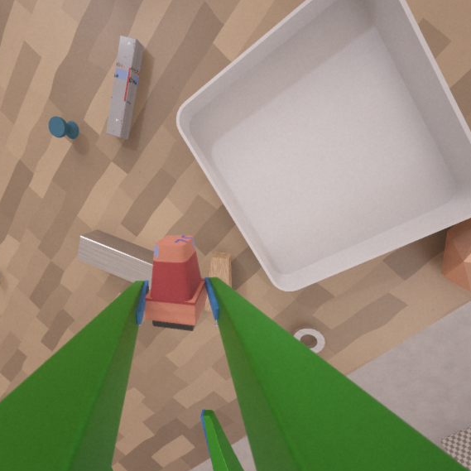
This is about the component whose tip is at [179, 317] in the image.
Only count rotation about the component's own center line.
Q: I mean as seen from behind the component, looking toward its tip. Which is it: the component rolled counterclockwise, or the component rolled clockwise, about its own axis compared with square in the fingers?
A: clockwise
